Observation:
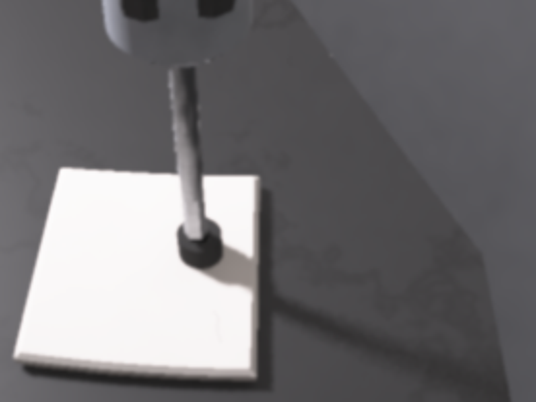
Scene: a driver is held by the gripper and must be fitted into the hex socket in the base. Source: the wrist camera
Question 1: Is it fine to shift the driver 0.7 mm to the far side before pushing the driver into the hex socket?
Not yet. Tilt the driver's upper end 2° to the near side, pivoting on its leading end. Then make that move, and push it straight in.
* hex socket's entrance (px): (199, 233)
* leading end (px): (196, 232)
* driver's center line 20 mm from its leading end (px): (188, 150)
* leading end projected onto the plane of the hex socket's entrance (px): (196, 236)
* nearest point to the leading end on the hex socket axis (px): (198, 229)
